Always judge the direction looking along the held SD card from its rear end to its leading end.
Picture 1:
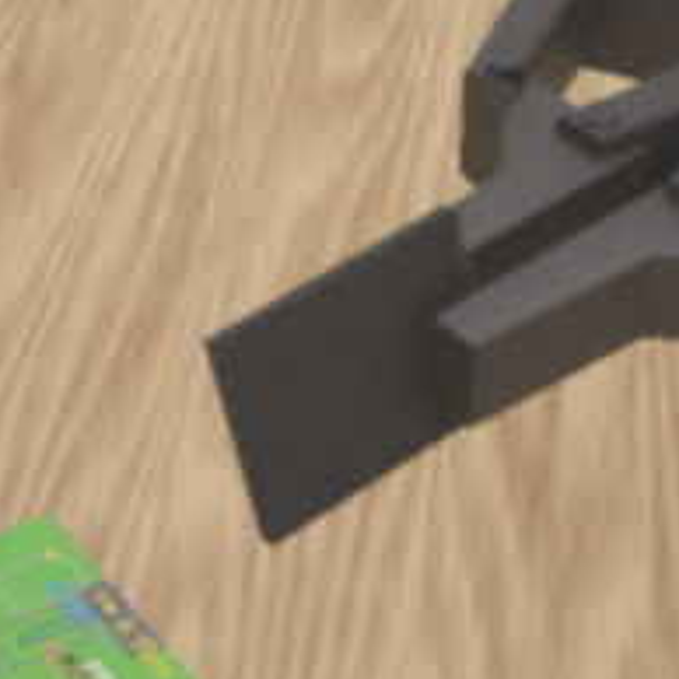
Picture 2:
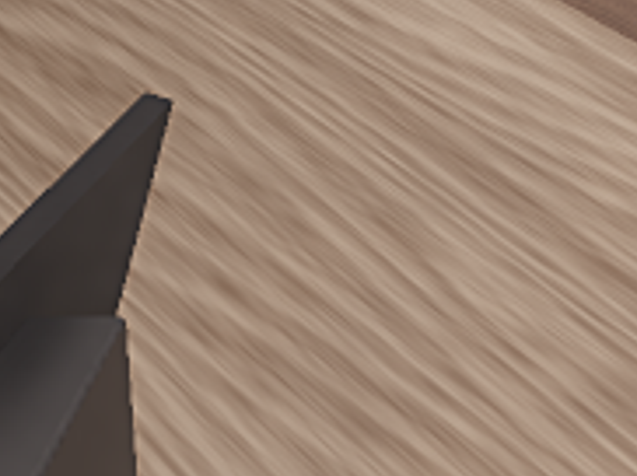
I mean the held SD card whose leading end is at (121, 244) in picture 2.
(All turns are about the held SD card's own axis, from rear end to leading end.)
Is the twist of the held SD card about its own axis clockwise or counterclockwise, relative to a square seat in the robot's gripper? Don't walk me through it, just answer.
Clockwise
